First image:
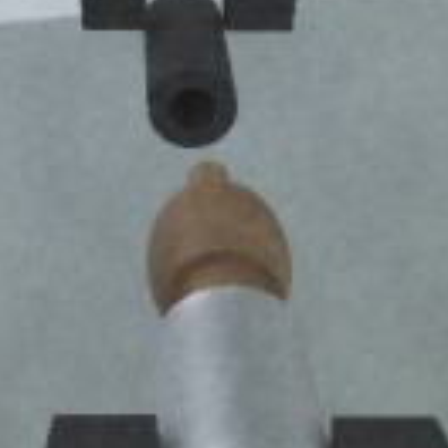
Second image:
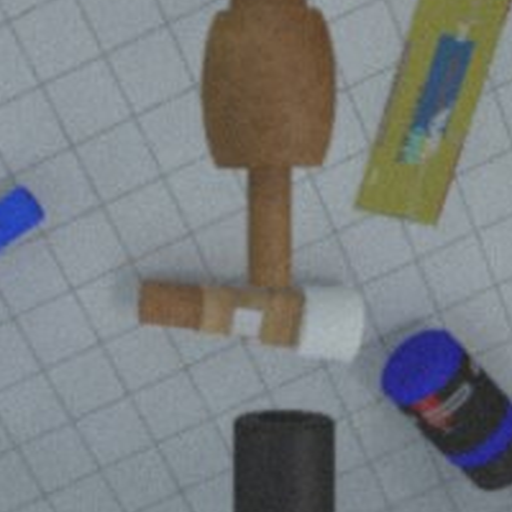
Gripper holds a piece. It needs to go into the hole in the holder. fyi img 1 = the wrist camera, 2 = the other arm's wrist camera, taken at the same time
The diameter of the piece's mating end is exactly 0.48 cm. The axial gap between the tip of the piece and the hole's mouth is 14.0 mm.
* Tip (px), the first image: (207, 178)
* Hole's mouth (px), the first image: (192, 108)
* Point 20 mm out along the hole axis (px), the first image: (200, 176)
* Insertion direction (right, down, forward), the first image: [0.01, -0.34, 0.94]
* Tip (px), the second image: (269, 285)
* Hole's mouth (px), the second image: (283, 417)
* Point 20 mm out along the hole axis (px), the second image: (282, 230)
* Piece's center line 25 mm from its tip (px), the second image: (268, 50)
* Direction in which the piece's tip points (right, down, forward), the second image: [0.01, 1.00, 0.09]
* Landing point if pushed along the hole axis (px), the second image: (270, 412)
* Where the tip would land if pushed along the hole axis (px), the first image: (201, 131)
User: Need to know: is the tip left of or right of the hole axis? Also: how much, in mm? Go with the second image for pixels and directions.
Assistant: Left, 1.4 mm
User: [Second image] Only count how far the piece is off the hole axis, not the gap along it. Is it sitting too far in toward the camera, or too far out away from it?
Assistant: Too far out away from it
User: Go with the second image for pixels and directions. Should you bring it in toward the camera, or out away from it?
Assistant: In toward the camera
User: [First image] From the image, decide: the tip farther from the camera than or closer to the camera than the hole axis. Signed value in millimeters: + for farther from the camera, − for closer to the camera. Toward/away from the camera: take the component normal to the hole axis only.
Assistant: 3.1
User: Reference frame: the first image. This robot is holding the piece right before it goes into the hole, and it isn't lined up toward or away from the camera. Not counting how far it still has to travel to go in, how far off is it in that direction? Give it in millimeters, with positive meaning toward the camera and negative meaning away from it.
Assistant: -3.1 mm
